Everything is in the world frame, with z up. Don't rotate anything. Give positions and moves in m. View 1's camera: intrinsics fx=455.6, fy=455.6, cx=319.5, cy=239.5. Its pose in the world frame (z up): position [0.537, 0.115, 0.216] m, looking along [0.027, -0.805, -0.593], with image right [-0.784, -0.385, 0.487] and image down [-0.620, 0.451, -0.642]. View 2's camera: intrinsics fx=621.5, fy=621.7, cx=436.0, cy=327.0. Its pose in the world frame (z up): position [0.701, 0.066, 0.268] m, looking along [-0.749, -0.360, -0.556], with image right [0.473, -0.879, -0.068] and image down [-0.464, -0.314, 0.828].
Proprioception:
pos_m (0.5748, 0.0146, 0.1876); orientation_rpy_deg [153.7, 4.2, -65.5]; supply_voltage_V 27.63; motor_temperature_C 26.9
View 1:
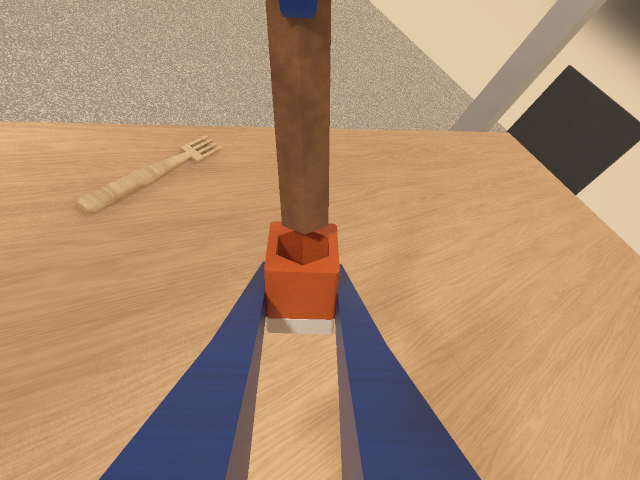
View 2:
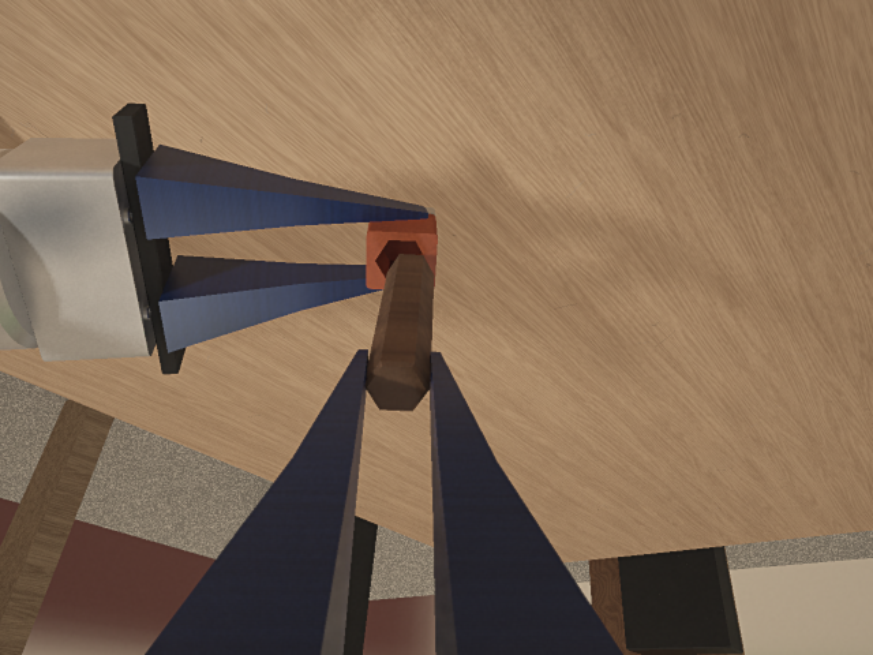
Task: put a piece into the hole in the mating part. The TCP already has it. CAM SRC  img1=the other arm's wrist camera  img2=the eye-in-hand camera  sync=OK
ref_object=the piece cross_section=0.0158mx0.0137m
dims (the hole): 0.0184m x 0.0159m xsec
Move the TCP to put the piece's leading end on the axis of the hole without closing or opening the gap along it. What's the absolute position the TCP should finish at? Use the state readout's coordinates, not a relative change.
(0.5739, 0.0178, 0.1876)
